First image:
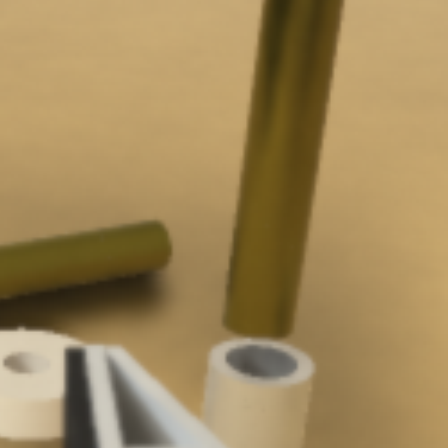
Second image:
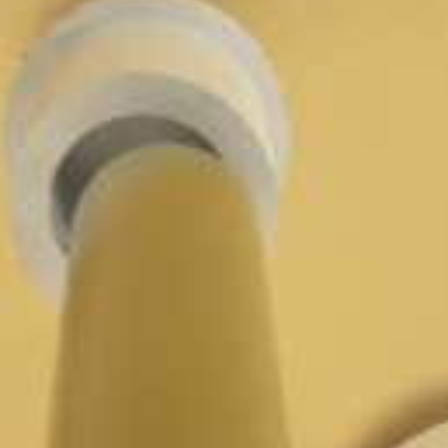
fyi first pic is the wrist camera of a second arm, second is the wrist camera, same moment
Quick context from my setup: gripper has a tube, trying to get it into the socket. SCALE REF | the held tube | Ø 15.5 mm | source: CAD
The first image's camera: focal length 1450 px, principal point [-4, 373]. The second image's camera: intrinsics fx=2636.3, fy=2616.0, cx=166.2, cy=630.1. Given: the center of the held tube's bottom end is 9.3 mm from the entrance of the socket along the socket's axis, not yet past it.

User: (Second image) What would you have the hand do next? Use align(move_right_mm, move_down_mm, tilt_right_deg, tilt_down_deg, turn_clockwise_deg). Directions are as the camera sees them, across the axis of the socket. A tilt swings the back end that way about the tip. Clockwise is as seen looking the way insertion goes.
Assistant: align(-2.1, -0.2, 0, 0, 0)
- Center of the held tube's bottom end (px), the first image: [258, 324]
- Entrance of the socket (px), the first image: [261, 361]
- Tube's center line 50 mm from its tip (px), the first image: [289, 101]
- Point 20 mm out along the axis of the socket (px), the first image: [273, 278]
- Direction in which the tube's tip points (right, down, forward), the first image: [-0.04, 0.88, 0.47]
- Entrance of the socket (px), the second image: [142, 207]
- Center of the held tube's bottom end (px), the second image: [167, 237]
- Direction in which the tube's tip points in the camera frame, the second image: [0.00, -0.39, 0.92]
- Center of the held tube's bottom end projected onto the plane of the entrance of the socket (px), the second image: [167, 209]
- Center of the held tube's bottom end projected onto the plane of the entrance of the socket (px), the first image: [252, 362]
